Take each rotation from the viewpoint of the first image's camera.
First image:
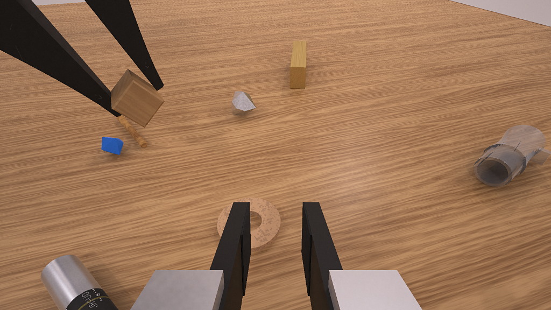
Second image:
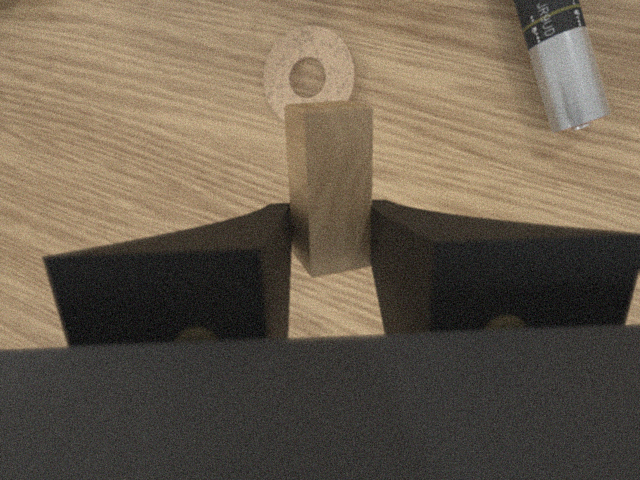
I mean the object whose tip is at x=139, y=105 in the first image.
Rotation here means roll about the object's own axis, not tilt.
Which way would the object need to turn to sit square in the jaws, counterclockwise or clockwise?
Clockwise

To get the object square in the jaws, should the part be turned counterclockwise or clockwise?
Clockwise
